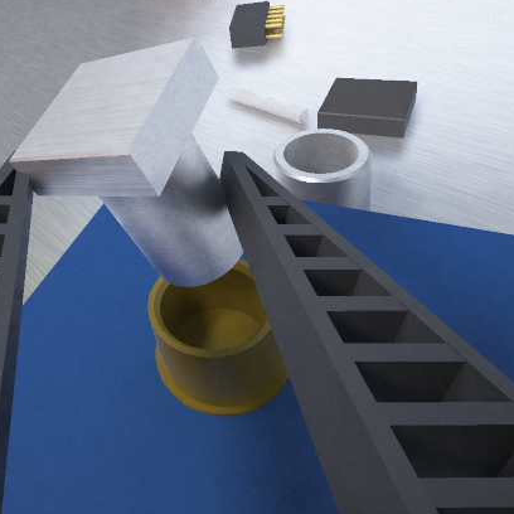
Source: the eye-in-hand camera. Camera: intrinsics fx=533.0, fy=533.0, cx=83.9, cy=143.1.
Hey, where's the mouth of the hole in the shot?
[210, 300]

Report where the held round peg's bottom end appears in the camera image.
[202, 249]

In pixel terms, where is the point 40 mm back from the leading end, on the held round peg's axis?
[122, 132]

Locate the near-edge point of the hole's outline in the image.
[219, 345]

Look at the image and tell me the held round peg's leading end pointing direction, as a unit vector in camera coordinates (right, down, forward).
[0.52, 0.71, 0.48]

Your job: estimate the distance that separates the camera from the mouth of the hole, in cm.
15.9 cm

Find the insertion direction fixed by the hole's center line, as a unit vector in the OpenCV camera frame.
[0.26, 0.82, 0.52]

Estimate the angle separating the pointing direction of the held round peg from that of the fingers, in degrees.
88 degrees

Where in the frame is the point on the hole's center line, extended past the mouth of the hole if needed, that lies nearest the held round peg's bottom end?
[196, 235]

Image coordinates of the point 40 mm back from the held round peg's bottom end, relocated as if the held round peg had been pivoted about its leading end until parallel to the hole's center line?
[174, 111]

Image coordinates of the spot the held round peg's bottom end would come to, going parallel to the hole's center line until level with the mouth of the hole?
[215, 315]

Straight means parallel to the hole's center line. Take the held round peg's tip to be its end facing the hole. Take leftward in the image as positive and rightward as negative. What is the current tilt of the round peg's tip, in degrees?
-16°

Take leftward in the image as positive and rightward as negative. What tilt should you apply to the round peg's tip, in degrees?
16°

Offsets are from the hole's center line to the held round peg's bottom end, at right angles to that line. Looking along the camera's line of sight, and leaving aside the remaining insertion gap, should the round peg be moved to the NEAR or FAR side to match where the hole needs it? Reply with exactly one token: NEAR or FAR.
FAR

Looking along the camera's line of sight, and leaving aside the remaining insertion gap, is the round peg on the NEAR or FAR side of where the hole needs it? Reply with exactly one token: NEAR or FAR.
NEAR

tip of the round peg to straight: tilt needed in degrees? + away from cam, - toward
-2°

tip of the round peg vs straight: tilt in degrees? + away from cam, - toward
+2°
